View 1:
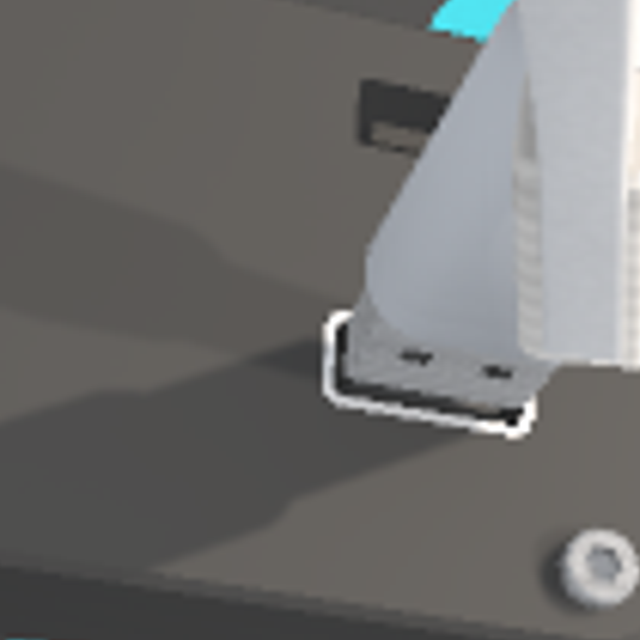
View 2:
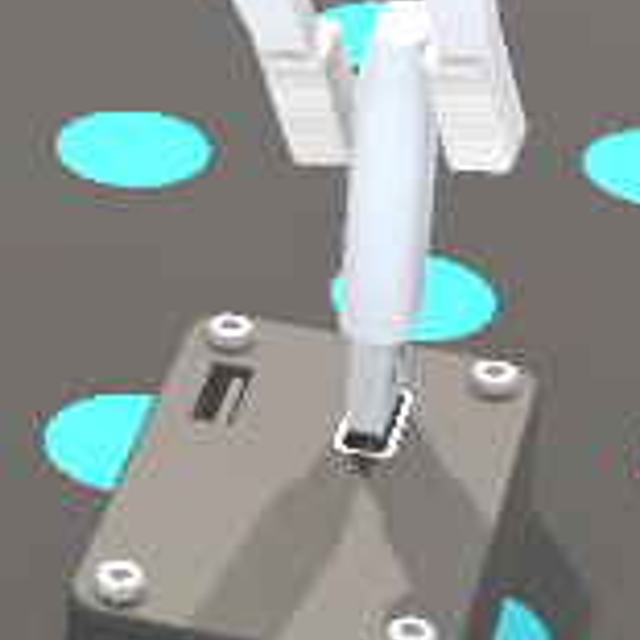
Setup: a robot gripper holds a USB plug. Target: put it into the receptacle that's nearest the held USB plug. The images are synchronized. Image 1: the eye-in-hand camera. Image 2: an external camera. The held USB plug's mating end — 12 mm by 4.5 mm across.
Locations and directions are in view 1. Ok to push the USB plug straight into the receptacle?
Yes. It's lined up and straight, so guide it straight in.

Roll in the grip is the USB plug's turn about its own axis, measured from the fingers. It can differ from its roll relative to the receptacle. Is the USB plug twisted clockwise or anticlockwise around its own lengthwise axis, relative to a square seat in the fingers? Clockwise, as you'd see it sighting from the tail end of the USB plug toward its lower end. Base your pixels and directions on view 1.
anticlockwise
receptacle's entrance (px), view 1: (430, 373)
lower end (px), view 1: (436, 363)
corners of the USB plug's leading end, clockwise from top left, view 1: (348, 313), (527, 347), (523, 411), (343, 379)
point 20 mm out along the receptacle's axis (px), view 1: (510, 254)
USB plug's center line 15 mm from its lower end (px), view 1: (497, 274)
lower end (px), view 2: (374, 405)
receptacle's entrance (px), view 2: (373, 420)
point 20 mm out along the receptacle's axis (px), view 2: (384, 266)
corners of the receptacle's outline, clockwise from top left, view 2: (361, 386), (406, 394), (385, 455), (338, 446)
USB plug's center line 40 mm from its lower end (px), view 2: (399, 90)
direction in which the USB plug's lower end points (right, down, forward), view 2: [-0.01, 0.90, 0.43]
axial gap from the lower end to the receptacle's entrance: 2.0 mm
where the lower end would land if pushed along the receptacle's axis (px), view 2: (373, 420)
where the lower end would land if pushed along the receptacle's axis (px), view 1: (429, 373)

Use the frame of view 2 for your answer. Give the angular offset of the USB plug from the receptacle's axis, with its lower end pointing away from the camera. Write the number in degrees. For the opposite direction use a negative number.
0
